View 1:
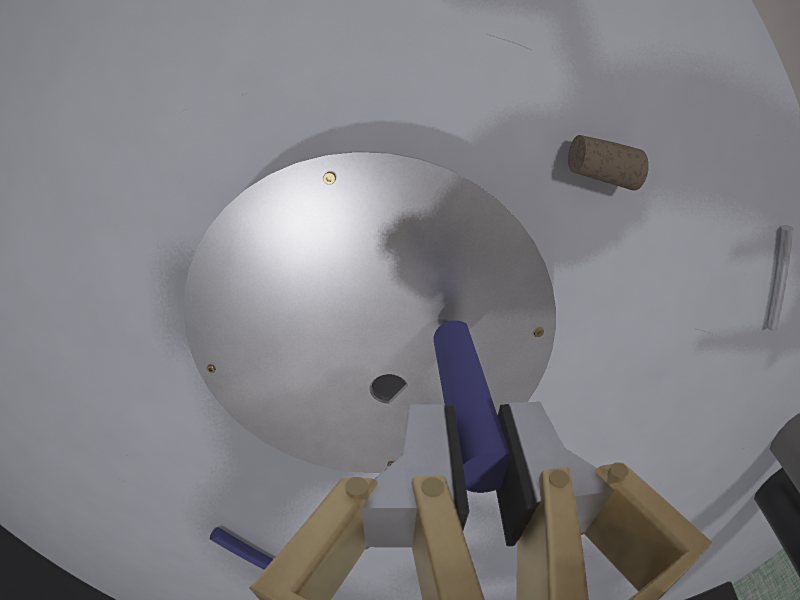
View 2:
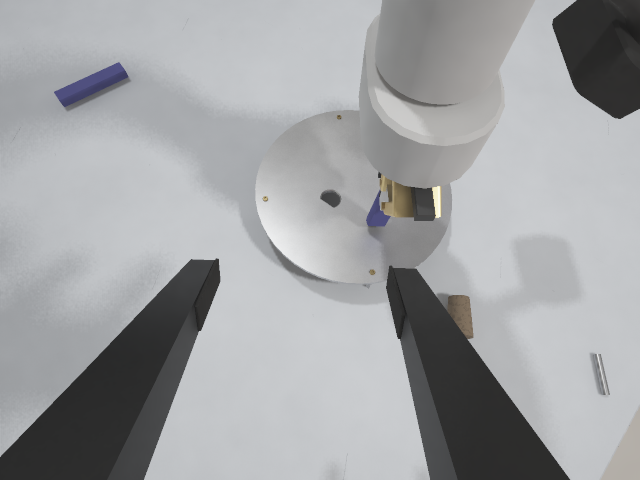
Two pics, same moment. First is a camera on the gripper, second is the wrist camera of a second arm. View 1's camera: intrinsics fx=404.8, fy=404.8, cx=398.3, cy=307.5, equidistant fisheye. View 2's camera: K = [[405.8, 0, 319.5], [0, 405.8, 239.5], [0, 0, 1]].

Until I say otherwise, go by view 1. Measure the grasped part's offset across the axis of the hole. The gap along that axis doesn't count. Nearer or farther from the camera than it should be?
nearer
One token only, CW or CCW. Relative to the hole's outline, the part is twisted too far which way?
CCW
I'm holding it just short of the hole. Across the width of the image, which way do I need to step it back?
To the left.
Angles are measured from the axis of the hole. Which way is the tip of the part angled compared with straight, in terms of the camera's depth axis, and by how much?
Away from the camera, 3°
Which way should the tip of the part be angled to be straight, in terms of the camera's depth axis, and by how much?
Toward the camera, 3°
